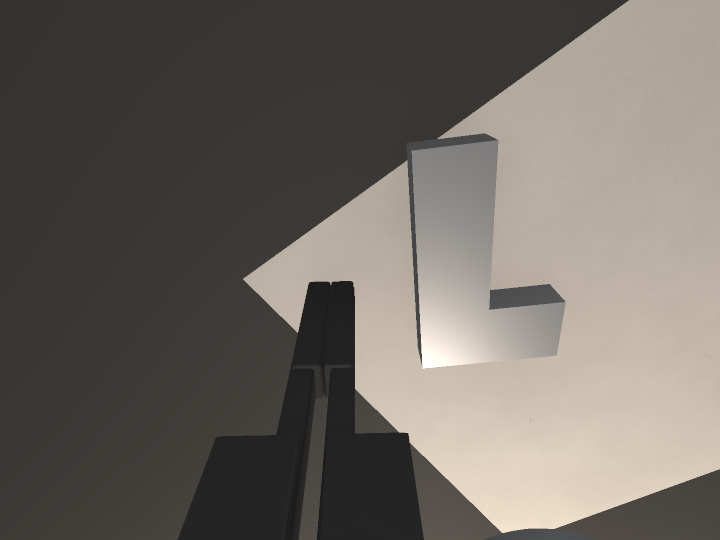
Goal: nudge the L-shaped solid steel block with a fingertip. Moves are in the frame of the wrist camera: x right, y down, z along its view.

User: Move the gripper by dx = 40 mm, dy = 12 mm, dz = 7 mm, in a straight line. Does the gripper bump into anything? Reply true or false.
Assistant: true

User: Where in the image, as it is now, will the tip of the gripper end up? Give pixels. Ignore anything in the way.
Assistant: [437, 326]
